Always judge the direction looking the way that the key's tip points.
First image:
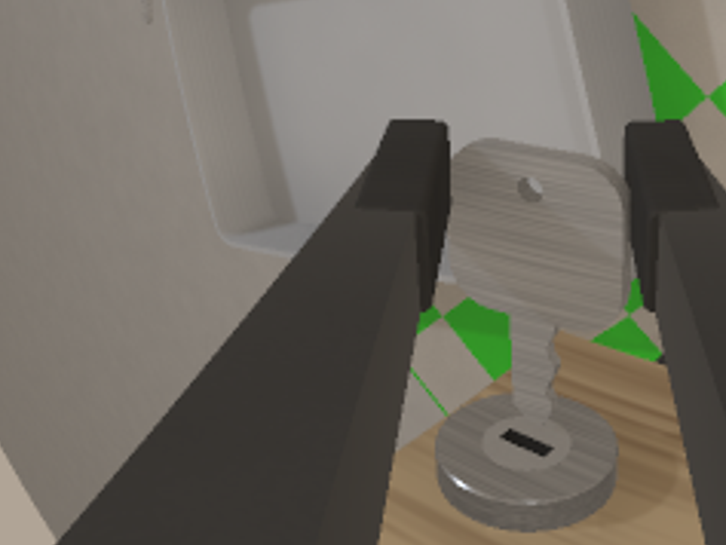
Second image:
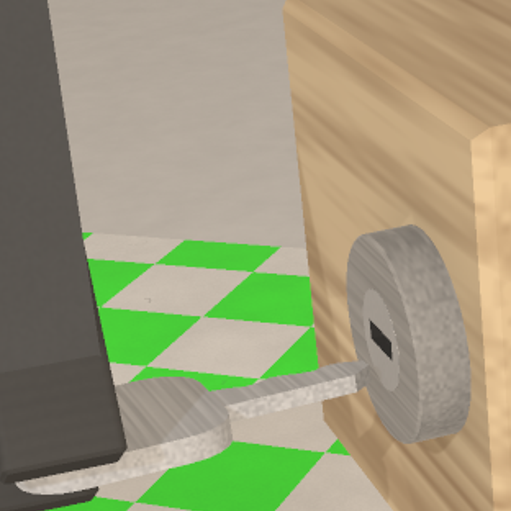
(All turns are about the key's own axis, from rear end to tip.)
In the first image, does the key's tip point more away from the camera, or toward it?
away

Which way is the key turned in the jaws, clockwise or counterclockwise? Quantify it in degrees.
27° clockwise
